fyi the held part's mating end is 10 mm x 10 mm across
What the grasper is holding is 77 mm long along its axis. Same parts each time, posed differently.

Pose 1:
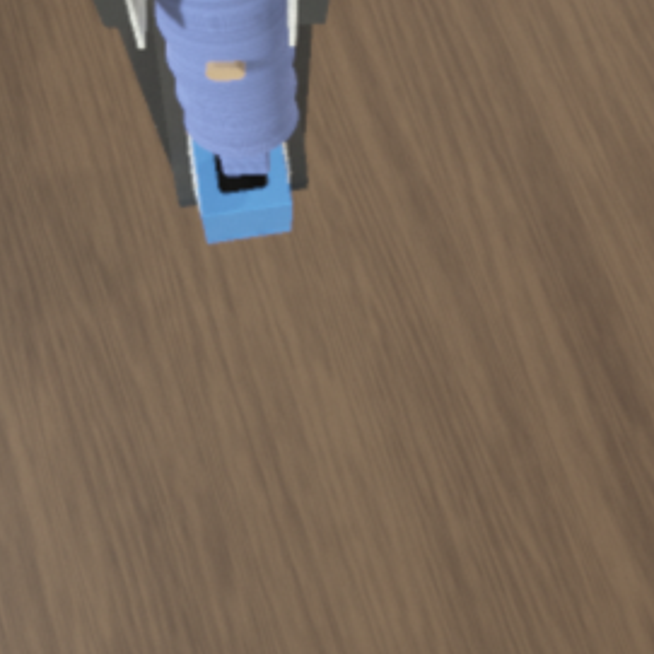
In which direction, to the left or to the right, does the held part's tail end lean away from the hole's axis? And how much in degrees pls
left, 2 deg

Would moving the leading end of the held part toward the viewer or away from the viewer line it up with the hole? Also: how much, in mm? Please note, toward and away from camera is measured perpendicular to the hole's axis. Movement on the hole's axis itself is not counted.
toward, 0.4 mm

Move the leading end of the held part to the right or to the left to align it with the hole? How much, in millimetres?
left, 1.7 mm

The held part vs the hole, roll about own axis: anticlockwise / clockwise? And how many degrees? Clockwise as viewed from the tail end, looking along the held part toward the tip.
clockwise, 8 deg

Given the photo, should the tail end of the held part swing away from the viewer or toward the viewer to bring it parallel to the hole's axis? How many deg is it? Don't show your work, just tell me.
toward, 5 deg
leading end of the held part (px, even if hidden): (247, 153)

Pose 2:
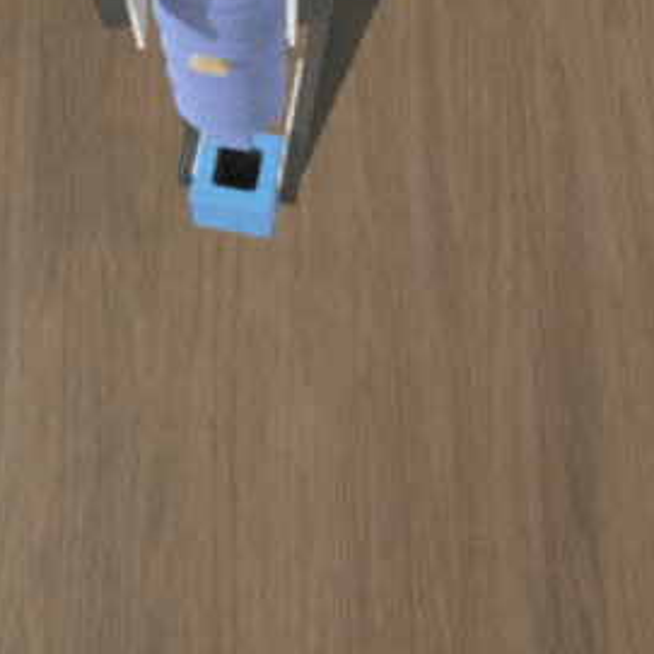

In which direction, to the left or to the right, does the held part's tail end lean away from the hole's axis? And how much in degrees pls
0 deg

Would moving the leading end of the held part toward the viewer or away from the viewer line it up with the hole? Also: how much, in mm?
away, 0.5 mm

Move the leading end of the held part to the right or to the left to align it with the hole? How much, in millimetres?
right, 0.1 mm

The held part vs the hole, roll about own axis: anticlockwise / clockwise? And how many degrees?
0 deg

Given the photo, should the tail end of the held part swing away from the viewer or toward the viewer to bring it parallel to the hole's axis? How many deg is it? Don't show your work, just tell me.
0 deg
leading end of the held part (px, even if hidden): (233, 126)

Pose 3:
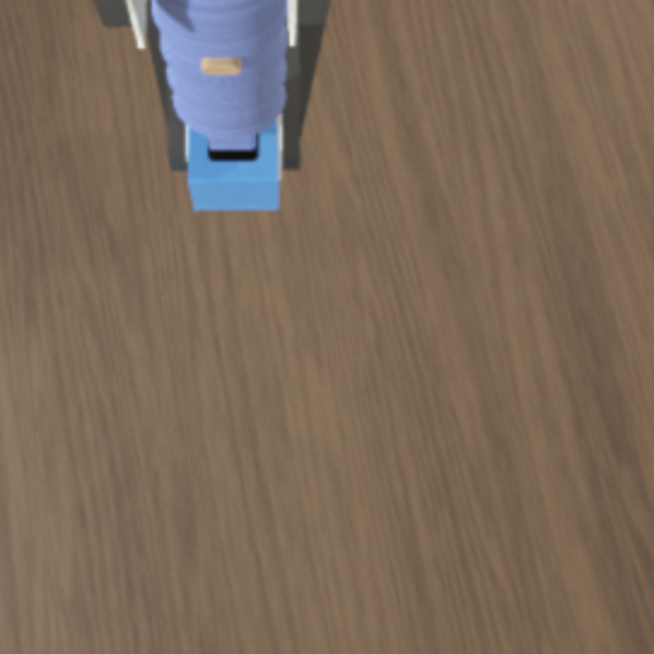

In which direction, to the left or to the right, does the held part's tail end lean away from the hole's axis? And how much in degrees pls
0 deg

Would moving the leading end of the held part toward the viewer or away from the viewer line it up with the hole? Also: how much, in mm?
0.0 mm

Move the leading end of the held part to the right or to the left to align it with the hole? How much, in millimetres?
0.0 mm

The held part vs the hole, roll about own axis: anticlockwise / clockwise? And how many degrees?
0 deg

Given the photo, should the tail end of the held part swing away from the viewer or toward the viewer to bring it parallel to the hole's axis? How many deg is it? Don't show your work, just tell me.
0 deg
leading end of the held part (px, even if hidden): (232, 128)

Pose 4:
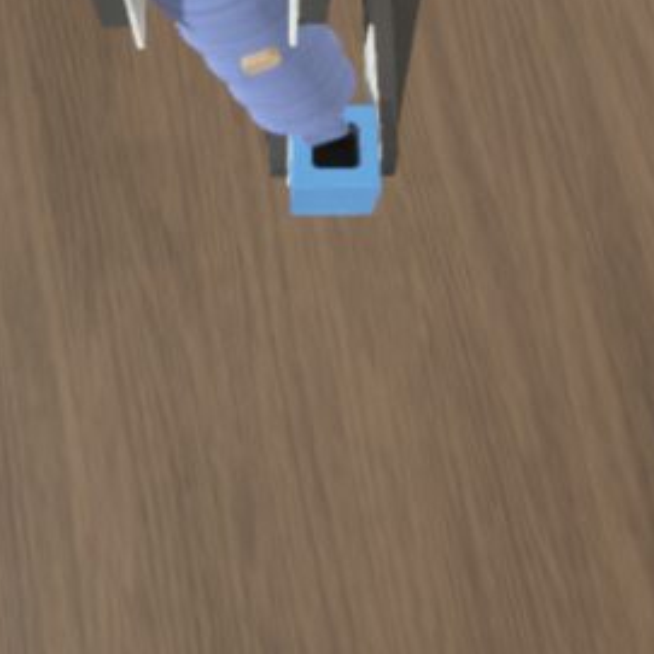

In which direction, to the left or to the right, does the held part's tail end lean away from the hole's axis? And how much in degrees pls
left, 16 deg

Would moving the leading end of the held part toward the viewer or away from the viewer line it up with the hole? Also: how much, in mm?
away, 1.3 mm

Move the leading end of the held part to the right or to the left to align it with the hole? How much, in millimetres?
right, 3.7 mm

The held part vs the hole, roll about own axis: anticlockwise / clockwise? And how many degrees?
anticlockwise, 13 deg

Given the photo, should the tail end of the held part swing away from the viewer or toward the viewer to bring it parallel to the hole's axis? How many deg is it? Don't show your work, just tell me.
away, 3 deg
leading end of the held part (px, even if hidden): (322, 121)

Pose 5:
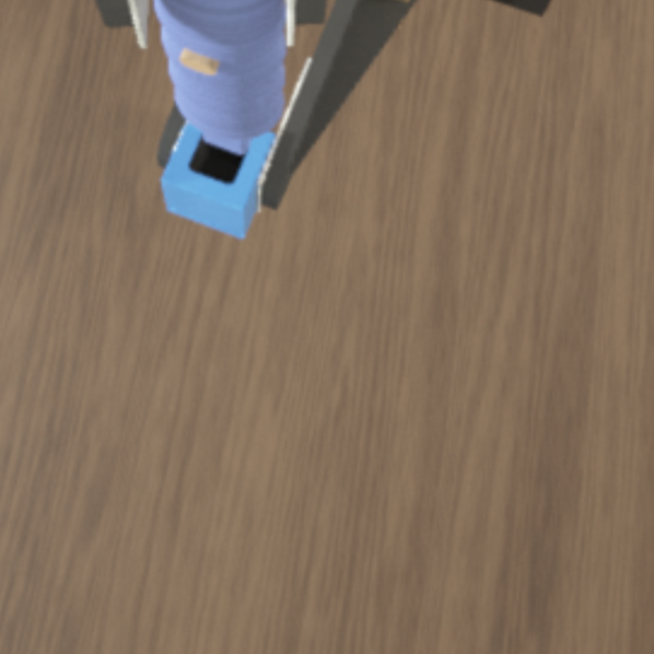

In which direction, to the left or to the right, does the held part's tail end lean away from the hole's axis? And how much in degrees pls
left, 2 deg

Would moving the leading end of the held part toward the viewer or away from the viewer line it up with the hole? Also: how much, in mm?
toward, 2.0 mm

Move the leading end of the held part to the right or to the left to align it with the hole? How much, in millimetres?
left, 3.2 mm

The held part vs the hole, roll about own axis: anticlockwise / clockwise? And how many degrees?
clockwise, 1 deg

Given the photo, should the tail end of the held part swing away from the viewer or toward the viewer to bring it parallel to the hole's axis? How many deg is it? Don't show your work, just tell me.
away, 1 deg
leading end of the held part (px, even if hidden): (232, 128)

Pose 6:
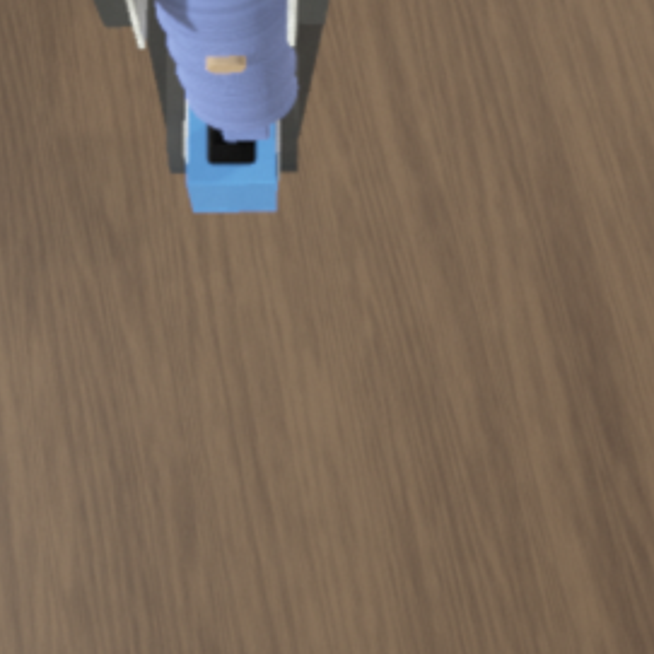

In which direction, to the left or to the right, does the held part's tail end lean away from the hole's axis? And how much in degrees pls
left, 3 deg

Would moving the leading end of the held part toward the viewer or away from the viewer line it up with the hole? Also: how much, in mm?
toward, 1.7 mm

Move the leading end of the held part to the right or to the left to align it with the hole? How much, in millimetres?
left, 3.9 mm

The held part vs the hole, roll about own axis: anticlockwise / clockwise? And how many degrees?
0 deg

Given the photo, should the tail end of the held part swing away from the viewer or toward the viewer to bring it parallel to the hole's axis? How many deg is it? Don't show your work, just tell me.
away, 1 deg
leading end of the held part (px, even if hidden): (247, 119)

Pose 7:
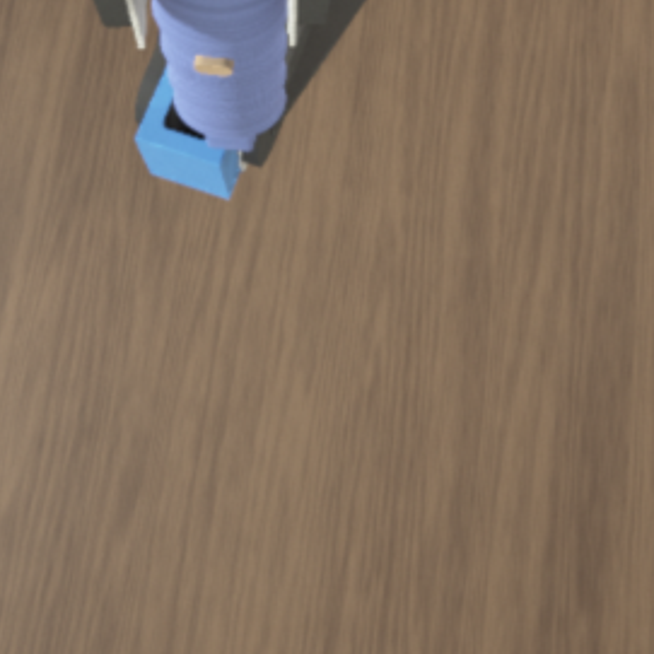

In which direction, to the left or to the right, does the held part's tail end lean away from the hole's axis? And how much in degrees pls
right, 3 deg

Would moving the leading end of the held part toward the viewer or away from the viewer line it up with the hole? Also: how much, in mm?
away, 6.6 mm

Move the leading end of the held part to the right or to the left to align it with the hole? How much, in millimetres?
left, 7.2 mm

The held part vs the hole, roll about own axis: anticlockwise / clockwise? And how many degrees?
anticlockwise, 14 deg

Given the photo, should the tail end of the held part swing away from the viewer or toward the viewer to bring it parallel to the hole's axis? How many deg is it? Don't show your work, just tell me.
away, 2 deg
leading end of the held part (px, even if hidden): (232, 128)

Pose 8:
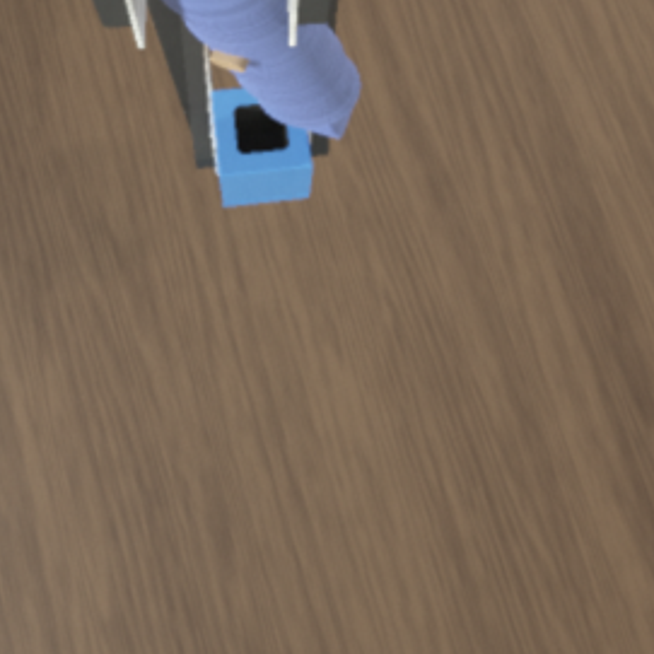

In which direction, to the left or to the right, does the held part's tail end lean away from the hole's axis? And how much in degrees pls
left, 17 deg

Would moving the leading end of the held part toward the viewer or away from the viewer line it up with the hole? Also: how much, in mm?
toward, 3.6 mm

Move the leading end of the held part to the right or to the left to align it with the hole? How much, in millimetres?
left, 14.4 mm

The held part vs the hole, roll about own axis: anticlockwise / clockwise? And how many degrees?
clockwise, 29 deg

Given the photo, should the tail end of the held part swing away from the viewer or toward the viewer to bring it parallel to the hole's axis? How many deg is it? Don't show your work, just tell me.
away, 3 deg
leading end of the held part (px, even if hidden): (328, 113)
